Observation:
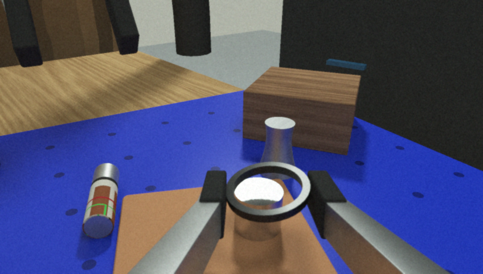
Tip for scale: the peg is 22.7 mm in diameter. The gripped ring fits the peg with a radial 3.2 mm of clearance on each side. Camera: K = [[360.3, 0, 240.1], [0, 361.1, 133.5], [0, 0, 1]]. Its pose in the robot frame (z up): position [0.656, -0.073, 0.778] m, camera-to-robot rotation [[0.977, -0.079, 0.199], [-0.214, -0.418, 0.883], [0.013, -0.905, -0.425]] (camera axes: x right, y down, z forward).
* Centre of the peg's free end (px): (258, 190)
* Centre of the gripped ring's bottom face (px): (268, 193)
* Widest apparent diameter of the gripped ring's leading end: 84 px
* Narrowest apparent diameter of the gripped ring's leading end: 54 px
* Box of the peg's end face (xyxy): [234, 177, 283, 205]
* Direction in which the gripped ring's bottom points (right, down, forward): [0.12, 0.86, 0.49]
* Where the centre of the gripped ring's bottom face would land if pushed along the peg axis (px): (267, 209)
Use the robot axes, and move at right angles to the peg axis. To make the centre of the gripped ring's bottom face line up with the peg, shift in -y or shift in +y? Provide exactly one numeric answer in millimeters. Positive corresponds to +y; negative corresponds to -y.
14.1
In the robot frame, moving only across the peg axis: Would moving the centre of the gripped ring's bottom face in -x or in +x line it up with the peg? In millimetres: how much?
+x, 0.1 mm
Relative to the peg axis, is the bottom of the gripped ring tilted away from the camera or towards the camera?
Away
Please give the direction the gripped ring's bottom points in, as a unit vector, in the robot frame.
[0.14, 0.05, -0.99]
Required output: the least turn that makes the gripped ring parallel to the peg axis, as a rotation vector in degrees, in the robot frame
[-3, 8, 0]
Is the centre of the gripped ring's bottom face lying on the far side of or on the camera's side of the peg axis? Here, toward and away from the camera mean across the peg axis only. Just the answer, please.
Camera's side
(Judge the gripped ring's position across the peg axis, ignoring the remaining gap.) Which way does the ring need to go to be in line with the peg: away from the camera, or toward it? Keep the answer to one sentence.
It needs to go away from the camera.
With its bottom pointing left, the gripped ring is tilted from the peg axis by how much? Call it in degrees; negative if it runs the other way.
-7.1
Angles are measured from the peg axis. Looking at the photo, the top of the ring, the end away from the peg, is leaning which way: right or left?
left
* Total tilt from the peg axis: 8.7 degrees
